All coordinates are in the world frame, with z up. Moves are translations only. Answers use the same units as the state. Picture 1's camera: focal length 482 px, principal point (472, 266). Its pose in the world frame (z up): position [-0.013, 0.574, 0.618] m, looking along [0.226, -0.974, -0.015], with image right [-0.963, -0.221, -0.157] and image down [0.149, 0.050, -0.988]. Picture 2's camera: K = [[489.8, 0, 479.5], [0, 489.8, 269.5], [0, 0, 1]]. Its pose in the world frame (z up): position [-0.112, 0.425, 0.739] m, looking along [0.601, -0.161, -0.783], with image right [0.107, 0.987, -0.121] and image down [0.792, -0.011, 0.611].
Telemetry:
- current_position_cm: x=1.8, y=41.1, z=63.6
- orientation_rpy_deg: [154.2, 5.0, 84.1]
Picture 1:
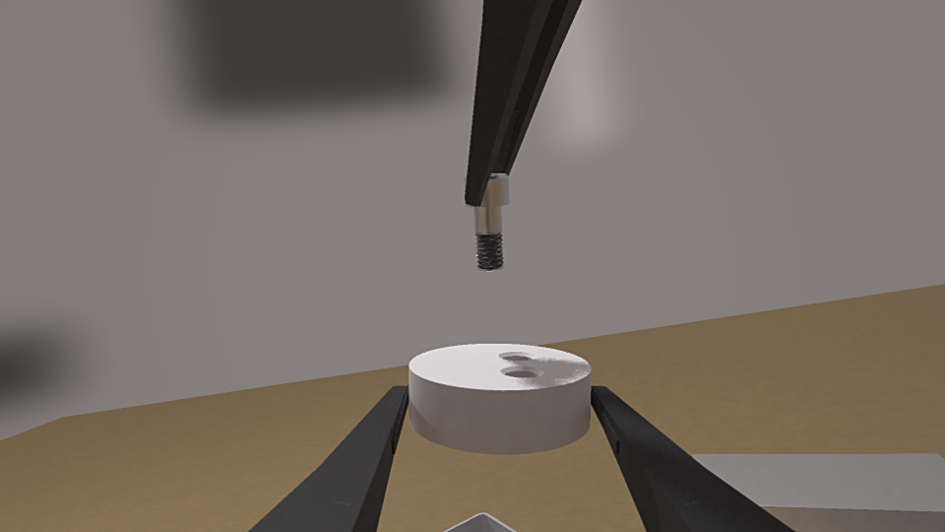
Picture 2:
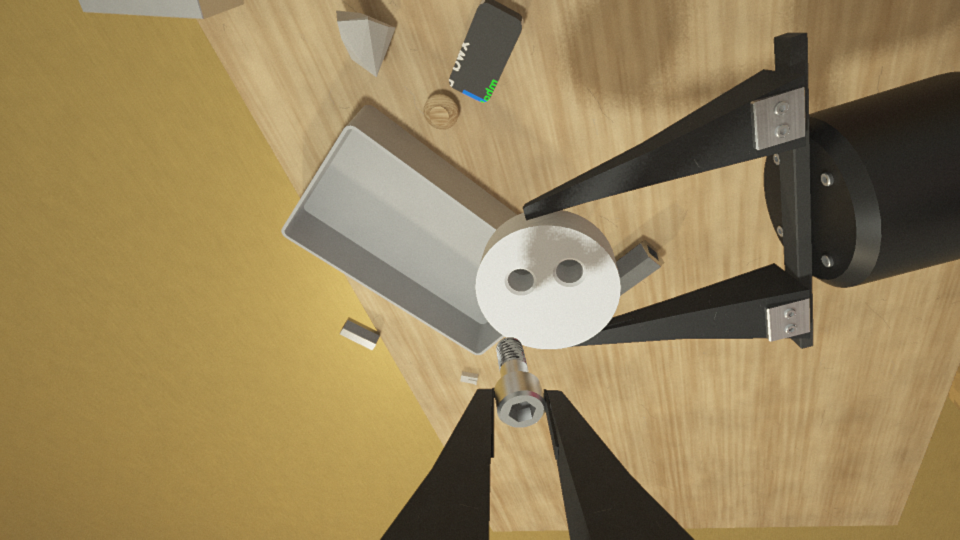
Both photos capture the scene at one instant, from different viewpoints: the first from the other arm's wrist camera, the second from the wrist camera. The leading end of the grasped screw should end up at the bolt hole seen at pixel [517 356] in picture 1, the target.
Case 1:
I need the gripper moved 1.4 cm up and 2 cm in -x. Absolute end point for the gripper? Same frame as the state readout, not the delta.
x=-0.2, y=41.1, z=65.0
